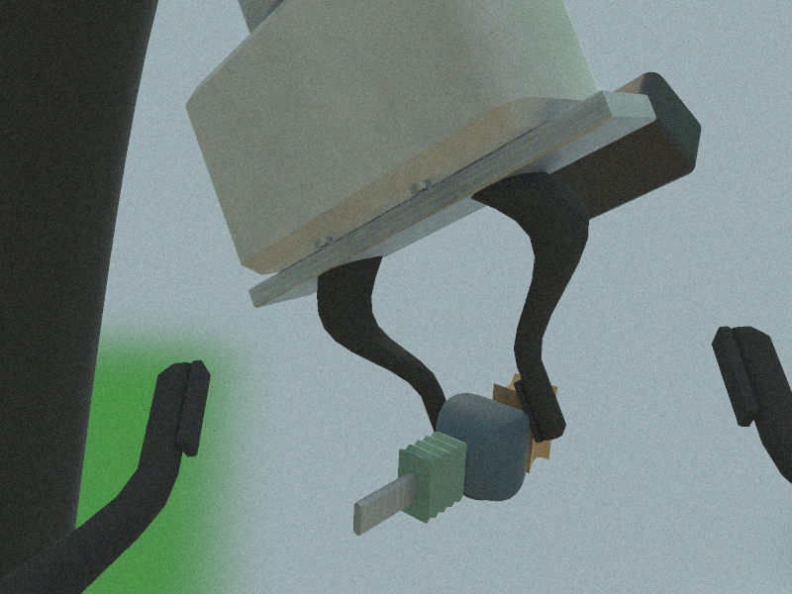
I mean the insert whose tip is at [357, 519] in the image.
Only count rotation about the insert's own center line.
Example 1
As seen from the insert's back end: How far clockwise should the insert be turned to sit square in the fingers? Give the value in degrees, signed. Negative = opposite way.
30.5
